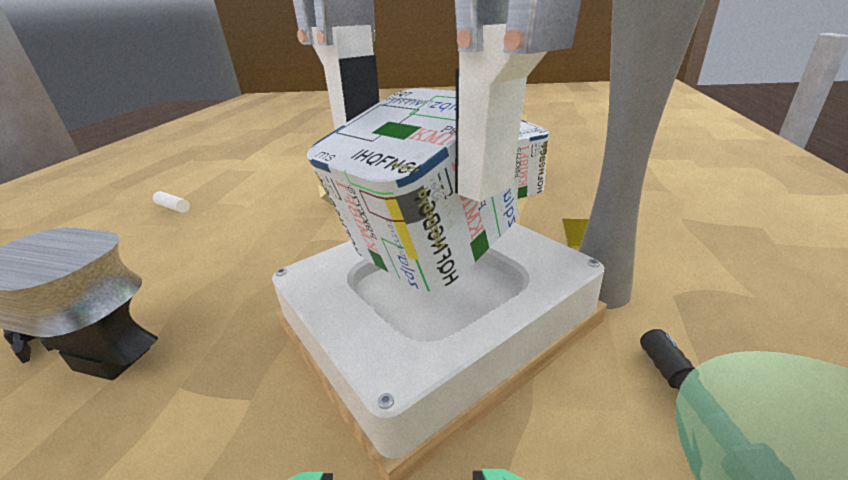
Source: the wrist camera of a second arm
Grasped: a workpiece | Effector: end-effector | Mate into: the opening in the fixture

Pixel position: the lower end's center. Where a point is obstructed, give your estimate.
(434, 229)

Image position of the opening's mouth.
(435, 274)

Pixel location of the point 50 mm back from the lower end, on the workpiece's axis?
(399, 126)

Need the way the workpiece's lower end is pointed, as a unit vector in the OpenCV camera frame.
[0.27, 0.74, 0.62]

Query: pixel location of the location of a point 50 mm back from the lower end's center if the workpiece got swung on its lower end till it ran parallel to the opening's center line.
(427, 115)

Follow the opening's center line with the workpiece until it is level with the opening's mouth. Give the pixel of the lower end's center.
(437, 271)

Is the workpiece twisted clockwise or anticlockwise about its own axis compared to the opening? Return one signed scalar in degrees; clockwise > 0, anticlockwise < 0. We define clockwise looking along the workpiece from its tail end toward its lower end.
-6

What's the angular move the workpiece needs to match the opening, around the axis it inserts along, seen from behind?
6 degrees clockwise

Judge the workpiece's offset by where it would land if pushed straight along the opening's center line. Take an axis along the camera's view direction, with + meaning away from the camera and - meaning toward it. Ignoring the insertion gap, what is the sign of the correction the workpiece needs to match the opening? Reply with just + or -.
-

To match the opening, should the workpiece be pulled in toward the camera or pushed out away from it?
Pulled in

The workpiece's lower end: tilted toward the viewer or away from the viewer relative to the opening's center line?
away

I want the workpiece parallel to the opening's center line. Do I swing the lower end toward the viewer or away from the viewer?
toward

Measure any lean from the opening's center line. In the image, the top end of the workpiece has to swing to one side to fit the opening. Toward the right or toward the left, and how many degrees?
Toward the right, 12°

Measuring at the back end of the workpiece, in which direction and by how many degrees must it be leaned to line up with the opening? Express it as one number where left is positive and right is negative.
-12°

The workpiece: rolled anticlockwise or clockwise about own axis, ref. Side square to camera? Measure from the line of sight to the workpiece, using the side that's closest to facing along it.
anticlockwise
